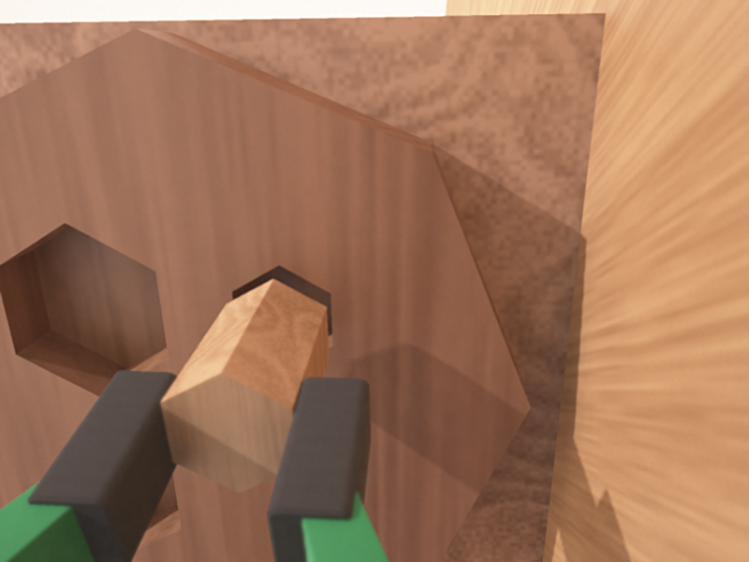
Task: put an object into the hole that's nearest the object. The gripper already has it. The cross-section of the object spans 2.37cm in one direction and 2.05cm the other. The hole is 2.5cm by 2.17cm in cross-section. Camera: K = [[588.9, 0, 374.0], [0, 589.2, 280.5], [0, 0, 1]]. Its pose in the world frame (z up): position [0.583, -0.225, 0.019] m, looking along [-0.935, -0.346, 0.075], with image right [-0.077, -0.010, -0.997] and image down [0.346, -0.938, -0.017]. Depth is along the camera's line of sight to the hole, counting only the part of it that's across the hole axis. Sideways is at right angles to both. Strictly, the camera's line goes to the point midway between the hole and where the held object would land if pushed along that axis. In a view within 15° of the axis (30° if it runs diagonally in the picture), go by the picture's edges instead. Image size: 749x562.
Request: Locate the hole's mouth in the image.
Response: (282, 319)
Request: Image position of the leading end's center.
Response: (278, 331)
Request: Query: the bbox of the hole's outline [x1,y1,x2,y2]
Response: [232, 268, 332, 366]
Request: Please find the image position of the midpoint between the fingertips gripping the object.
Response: (245, 407)
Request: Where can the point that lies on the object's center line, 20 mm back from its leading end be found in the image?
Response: (252, 388)
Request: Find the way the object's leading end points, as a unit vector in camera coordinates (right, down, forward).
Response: [0.09, -0.43, 0.90]
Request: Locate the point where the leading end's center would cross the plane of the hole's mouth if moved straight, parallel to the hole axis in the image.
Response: (287, 315)
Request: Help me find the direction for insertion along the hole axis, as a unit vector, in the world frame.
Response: [-1.00, 0.00, 0.00]
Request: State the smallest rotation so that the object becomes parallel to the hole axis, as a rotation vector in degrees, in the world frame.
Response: [0, 1, 5]
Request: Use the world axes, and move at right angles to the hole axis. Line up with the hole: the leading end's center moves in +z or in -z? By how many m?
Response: +z, 0.001 m
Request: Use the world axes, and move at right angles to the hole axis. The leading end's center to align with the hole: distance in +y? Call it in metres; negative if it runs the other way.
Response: -0.001
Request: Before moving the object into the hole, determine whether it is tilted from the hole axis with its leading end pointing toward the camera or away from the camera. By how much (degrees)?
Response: toward, 5 degrees
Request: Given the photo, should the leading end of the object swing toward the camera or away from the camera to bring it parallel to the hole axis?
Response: away
